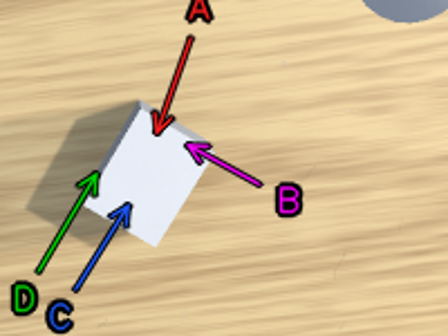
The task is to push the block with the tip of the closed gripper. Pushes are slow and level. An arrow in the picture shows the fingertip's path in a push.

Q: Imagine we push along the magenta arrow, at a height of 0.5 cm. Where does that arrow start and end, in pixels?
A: From [259, 184] to [188, 145]

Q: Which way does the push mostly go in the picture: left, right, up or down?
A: left

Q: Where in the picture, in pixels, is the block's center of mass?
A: [147, 170]

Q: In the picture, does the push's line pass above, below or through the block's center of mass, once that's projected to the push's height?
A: Above it

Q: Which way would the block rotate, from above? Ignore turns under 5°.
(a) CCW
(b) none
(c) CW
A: a
